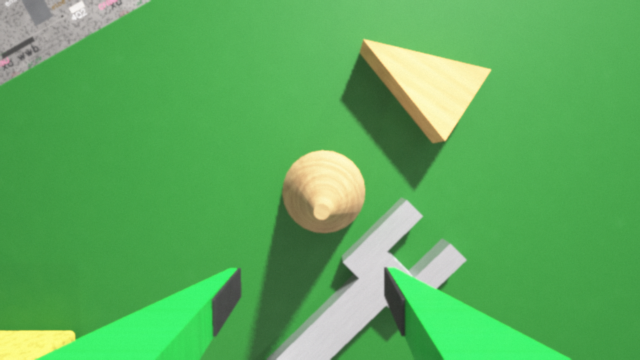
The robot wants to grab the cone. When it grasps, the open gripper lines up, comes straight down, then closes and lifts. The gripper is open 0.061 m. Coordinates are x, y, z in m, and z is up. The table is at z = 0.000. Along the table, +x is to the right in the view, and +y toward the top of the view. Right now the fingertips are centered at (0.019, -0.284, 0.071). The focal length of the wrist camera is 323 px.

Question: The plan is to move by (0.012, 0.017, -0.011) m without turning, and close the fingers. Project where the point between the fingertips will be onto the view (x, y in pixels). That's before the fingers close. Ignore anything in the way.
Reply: (339, 236)

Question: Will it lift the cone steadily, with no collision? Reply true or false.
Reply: false

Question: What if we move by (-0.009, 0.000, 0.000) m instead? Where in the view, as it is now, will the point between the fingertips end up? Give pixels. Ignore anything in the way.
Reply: (292, 281)

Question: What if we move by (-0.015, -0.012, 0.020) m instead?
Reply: (269, 334)

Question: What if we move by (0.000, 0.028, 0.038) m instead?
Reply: (306, 236)

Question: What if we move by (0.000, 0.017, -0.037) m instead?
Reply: (315, 226)
